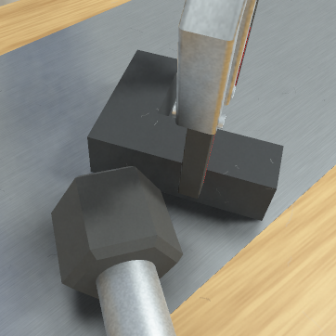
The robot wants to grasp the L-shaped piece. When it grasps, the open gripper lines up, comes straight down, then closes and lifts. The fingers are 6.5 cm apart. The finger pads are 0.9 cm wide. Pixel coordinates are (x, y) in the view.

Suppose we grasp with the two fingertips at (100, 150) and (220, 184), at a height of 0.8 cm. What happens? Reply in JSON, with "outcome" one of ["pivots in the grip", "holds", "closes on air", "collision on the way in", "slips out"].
{"outcome": "collision on the way in"}
